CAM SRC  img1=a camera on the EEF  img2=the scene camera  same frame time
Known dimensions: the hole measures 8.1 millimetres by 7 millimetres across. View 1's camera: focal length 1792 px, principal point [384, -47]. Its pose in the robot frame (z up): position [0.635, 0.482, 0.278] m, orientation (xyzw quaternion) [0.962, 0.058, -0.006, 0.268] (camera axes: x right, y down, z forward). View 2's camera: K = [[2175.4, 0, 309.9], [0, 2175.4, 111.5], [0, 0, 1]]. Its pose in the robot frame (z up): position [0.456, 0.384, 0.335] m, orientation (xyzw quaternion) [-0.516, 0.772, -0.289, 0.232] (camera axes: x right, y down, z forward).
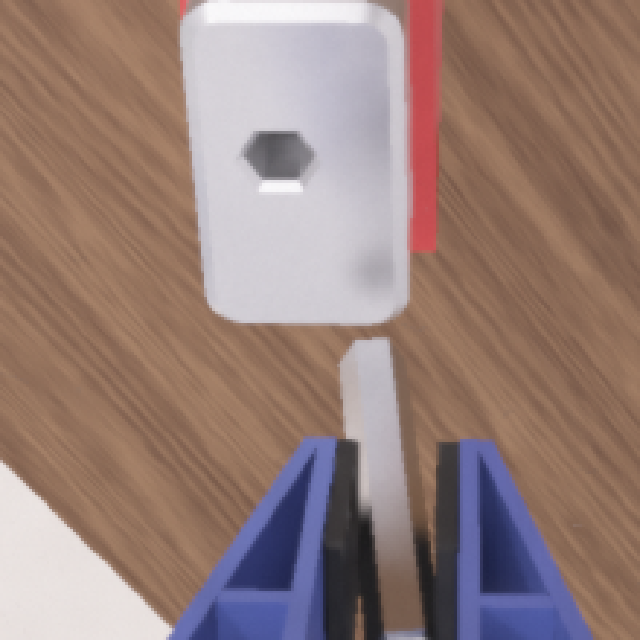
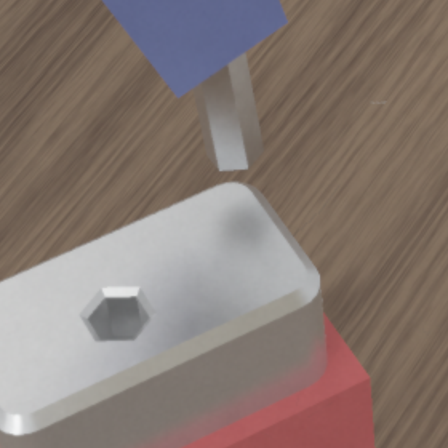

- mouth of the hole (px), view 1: [278, 161]
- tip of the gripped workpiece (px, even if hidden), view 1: [372, 358]
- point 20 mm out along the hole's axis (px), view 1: [260, 280]
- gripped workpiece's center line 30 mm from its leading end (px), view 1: [395, 565]
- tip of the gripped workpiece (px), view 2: [235, 155]
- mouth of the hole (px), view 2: [117, 313]
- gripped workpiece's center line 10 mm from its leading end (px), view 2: [224, 97]
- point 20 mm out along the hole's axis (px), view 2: [97, 211]
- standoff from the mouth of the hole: 7.0 mm
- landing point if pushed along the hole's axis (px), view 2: [240, 190]
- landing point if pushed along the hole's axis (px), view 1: [374, 316]

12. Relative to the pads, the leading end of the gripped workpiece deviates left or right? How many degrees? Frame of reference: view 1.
left, 7°

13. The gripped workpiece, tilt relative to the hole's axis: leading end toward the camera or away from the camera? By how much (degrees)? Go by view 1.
away, 1°

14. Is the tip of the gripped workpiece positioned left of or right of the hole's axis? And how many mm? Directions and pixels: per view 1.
right, 13.0 mm

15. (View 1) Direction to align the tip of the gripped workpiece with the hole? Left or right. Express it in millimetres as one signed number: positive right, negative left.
-13.0

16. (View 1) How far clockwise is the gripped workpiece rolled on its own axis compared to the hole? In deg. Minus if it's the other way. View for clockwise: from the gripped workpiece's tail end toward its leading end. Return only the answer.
0

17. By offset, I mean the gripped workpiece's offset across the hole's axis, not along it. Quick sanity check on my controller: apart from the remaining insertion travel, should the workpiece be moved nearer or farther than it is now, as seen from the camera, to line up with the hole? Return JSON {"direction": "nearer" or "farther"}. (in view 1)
{"direction": "nearer"}

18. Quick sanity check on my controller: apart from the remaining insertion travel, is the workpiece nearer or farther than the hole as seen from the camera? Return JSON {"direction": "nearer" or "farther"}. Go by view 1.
{"direction": "farther"}

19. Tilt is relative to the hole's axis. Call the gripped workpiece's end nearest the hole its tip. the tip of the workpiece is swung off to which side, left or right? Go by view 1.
left
